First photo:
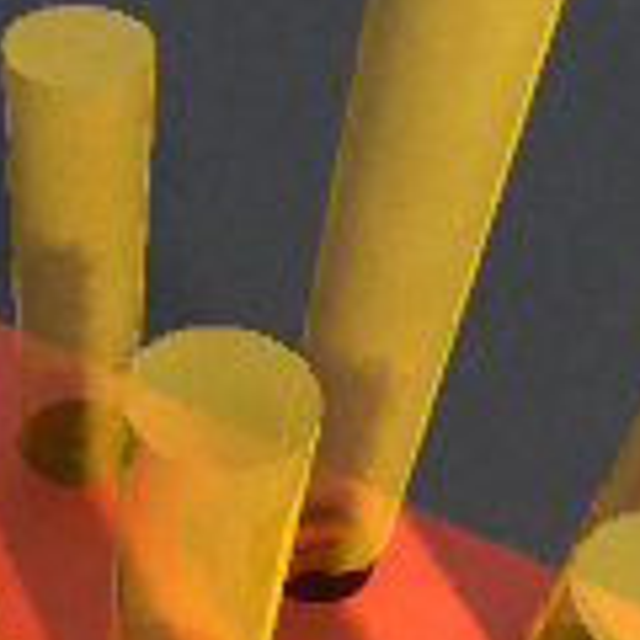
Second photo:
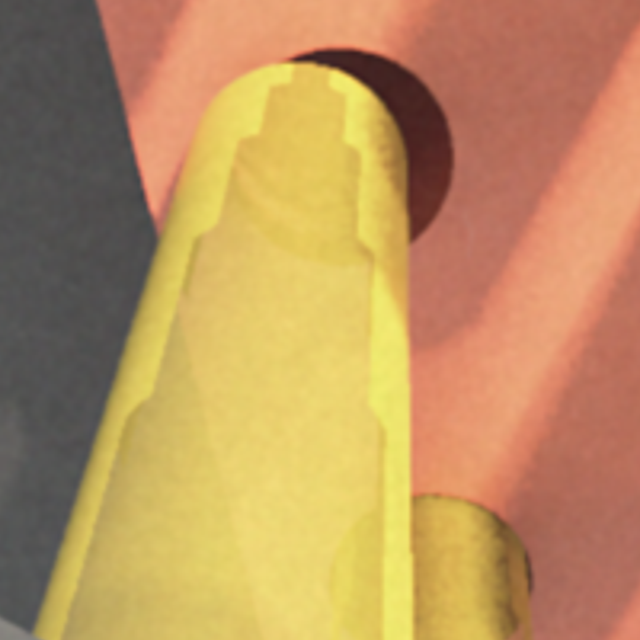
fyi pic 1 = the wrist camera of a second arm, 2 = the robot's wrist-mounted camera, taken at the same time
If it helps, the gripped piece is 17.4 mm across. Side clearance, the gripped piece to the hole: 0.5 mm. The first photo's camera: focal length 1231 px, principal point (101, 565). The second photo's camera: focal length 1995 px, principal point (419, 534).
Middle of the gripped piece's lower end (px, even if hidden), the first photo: (327, 529)
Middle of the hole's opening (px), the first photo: (311, 552)
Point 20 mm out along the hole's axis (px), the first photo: (334, 459)
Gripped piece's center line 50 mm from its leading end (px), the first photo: (398, 251)
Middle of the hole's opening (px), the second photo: (341, 159)
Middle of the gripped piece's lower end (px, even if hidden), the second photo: (298, 168)
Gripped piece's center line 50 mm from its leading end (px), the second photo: (258, 428)
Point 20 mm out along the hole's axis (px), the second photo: (332, 241)
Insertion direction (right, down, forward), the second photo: [0.00, -0.47, 0.89]
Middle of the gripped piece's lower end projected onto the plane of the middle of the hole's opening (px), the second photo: (299, 159)
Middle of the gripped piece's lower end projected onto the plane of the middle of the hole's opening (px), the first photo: (324, 538)
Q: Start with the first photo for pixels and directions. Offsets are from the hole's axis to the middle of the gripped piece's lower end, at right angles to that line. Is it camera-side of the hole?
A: No.
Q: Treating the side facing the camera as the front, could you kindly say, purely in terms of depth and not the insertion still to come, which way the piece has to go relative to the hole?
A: Toward the front
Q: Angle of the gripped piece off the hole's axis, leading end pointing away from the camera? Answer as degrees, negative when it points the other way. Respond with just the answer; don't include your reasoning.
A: 0
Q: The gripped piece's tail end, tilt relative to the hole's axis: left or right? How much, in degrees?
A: 0°
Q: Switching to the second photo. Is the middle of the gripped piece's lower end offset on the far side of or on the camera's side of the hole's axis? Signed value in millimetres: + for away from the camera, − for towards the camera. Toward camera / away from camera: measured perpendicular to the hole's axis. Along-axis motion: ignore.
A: 0.6
